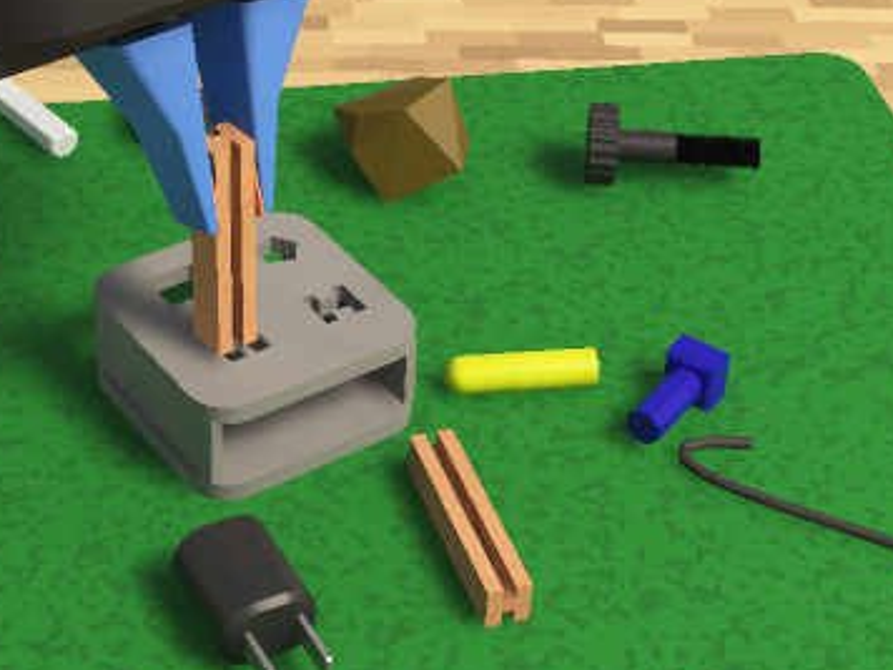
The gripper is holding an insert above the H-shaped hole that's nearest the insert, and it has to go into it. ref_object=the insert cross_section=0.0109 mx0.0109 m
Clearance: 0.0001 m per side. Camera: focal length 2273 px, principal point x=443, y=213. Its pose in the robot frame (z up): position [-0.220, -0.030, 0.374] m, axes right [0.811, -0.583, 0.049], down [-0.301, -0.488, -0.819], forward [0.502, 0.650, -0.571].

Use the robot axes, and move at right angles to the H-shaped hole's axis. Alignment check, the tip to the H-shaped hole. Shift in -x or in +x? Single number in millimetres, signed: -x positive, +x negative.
-3.4
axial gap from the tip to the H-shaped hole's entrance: 2.2 mm
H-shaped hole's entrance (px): x=238, y=340
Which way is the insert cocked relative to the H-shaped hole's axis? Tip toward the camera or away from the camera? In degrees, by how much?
toward, 2°
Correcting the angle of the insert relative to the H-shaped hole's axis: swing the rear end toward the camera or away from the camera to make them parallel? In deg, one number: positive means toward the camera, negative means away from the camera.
2
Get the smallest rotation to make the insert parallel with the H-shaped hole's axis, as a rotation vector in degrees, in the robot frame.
[2, 0, 0]
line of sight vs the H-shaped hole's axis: 52°
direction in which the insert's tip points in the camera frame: [-0.03, 0.84, 0.54]
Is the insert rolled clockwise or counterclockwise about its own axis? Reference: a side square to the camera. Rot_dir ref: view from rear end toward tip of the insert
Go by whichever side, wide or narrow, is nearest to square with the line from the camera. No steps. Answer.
counterclockwise
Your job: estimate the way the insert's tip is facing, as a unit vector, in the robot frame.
[-0.01, -0.04, -1.00]
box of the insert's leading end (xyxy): [197, 319, 253, 355]
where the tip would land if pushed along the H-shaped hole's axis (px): x=225, y=344
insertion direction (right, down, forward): [-0.05, 0.82, 0.57]
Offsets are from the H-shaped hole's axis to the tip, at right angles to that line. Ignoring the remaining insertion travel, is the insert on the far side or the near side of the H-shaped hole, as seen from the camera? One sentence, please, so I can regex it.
It is on the near side.
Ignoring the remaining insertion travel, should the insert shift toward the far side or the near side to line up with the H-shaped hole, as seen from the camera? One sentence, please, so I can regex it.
It should shift toward the far side.
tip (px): x=225, y=337
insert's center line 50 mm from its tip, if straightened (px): x=224, y=166
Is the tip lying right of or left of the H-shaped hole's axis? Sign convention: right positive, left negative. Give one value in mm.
-3.1
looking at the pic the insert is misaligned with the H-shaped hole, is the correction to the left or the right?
to the right
